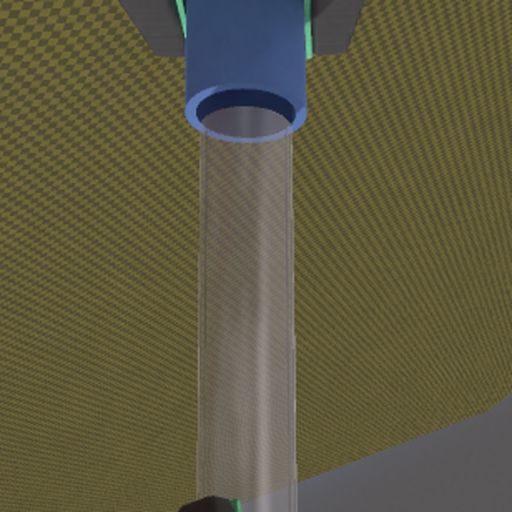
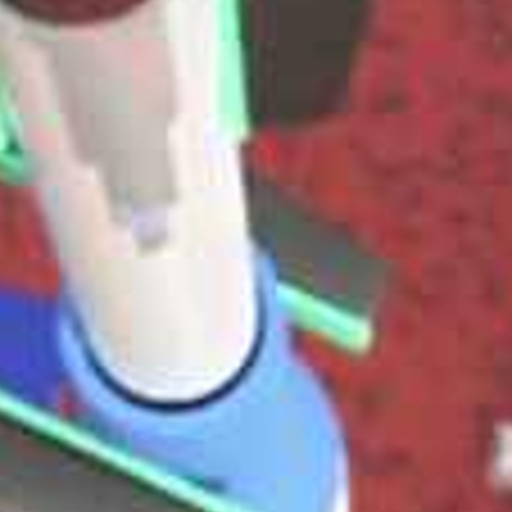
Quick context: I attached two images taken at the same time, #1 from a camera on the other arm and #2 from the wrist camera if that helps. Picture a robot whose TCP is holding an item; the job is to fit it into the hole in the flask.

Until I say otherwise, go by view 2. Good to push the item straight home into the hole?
Yes. It's lined up and straight, so push it straight in.
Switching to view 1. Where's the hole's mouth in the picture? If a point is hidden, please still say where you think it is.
x=246, y=114
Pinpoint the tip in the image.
x=246, y=129
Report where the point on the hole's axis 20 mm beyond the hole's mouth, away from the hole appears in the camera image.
x=246, y=272
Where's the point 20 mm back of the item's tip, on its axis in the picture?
x=246, y=288
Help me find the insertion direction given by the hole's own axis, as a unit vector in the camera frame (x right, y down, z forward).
[-0.03, -0.97, 0.25]
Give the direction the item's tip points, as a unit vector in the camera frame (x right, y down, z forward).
[-0.02, -0.97, 0.25]
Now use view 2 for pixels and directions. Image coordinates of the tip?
x=170, y=314
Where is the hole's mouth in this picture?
x=171, y=321
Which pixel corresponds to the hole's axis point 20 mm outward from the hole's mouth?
x=152, y=240
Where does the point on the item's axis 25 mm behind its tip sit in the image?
x=144, y=208
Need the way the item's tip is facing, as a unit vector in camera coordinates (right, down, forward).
[-0.01, 0.02, 1.00]
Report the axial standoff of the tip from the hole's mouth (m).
0.002
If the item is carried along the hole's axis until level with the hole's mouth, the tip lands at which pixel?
x=171, y=321
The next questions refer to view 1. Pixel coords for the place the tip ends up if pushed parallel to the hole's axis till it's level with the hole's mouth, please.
x=246, y=114
